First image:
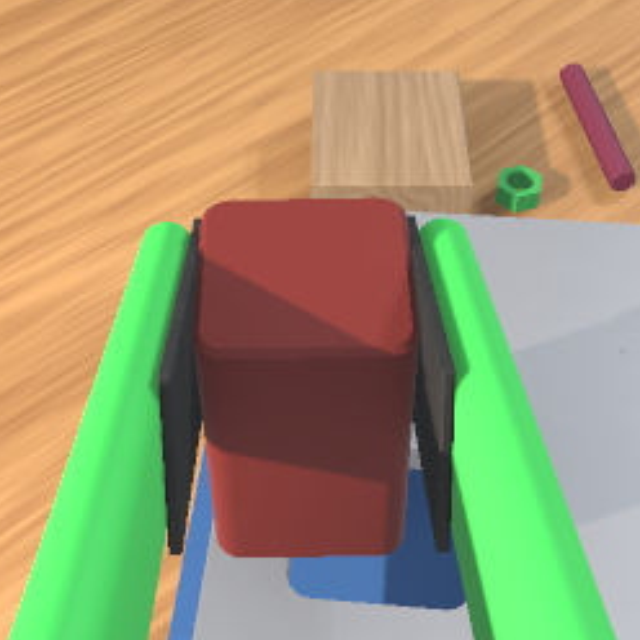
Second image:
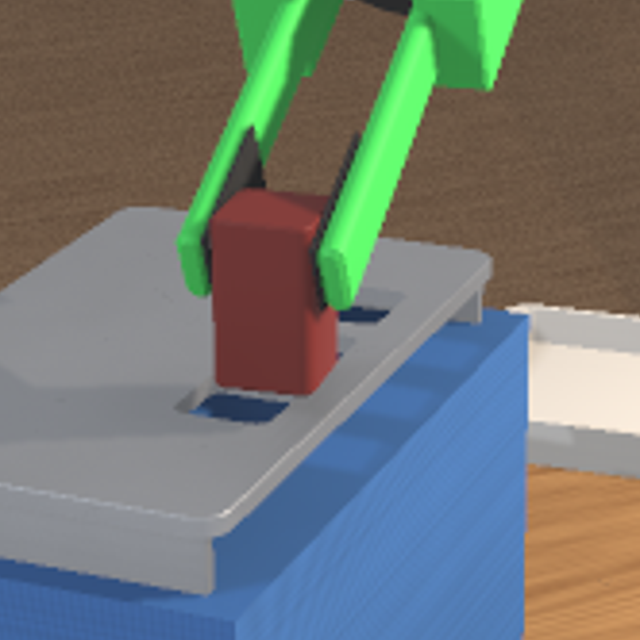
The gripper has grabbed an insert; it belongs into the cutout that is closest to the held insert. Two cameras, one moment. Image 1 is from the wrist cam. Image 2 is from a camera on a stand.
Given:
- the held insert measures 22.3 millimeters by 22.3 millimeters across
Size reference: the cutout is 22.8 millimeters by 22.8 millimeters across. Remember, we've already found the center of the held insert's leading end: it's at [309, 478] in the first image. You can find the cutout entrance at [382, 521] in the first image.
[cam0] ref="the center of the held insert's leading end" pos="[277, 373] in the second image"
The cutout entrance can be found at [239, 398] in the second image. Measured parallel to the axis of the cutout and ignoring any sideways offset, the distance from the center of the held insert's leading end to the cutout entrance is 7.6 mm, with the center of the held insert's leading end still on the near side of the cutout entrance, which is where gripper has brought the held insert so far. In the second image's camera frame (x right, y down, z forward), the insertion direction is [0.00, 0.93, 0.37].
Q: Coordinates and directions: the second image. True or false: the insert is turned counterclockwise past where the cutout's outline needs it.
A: True
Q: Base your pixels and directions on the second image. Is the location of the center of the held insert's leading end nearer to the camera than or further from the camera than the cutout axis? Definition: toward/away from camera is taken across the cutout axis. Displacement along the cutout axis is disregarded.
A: Nearer
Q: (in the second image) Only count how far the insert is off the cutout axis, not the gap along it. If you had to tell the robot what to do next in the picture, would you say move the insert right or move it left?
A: I'd say move it left.
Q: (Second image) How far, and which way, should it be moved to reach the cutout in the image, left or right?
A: 8.3 mm left
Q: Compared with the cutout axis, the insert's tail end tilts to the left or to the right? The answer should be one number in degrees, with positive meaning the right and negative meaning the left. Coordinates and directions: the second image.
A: 0
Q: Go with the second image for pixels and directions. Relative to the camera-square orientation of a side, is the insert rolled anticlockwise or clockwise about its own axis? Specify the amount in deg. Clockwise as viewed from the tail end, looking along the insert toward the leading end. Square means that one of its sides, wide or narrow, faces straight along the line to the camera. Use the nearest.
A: 18° clockwise
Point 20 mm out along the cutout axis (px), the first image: [387, 427]
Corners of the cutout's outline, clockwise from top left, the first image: [301, 441], [471, 453], [472, 612], [283, 596]
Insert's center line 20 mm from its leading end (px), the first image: [307, 378]
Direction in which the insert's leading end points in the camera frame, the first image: [0.02, 0.73, 0.68]
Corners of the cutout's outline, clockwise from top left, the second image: [168, 410], [213, 372], [308, 387], [265, 426]
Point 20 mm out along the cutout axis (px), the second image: [237, 313]
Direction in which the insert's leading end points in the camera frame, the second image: [0.00, 0.93, 0.37]
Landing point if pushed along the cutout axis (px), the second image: [277, 406]
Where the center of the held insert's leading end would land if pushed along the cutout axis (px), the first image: [309, 512]
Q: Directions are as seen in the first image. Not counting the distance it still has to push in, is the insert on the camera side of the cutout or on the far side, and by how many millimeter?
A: On the far side, 1.0 mm.
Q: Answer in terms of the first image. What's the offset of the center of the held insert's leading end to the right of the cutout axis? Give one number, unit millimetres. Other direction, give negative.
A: -9.3
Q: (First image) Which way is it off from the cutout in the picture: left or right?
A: Left
